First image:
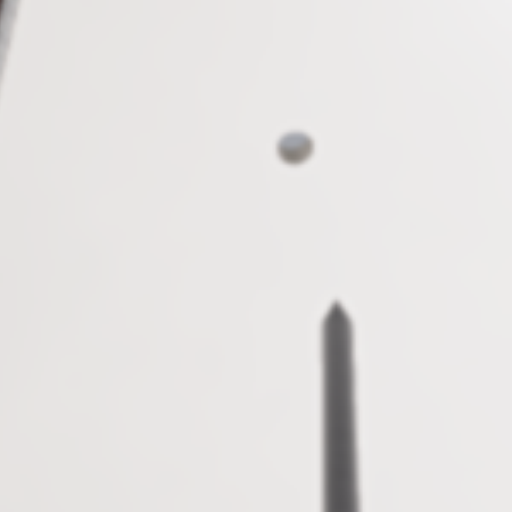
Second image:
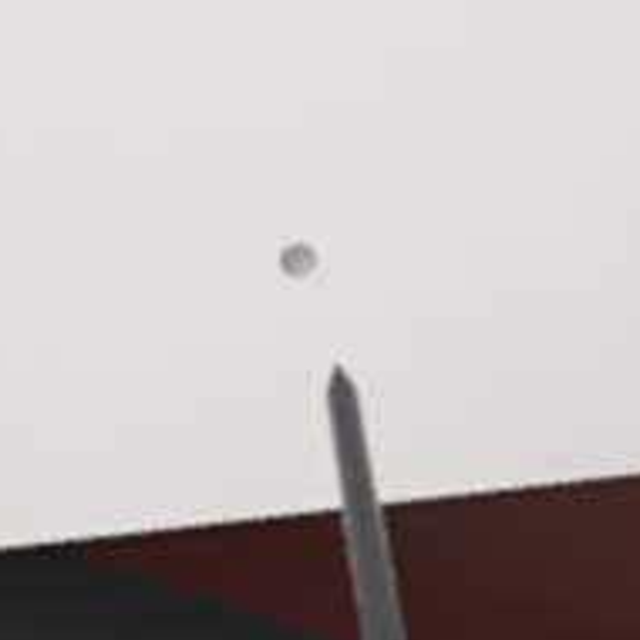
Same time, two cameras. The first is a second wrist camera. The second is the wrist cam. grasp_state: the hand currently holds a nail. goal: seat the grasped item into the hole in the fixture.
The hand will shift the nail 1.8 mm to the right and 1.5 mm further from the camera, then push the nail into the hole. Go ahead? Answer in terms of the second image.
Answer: No. That move goes the wrong way. Swing the nail's rear end 6 degrees nearer to the camera, pivoting on its tip. Shift the nail 1.8 mm to the left and 1.5 mm further from the camera. Then guide it straight in.
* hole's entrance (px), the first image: (295, 148)
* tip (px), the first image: (336, 300)
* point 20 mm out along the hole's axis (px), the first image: (321, 265)
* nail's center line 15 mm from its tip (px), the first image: (339, 411)
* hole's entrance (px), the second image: (298, 260)
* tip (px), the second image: (336, 364)
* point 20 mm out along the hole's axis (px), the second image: (313, 374)
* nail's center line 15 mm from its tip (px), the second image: (358, 491)
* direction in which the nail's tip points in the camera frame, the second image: [-0.02, -0.60, 0.80]
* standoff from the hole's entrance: 21.6 mm
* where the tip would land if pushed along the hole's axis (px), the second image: (317, 241)
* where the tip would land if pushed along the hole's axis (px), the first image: (306, 170)
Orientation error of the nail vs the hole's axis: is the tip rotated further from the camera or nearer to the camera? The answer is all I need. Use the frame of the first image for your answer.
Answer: further
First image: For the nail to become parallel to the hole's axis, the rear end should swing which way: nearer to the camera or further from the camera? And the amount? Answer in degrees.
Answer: 2 degrees further
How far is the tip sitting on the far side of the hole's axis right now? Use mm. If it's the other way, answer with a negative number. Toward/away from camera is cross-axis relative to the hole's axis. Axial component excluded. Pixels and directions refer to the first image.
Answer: +2.3
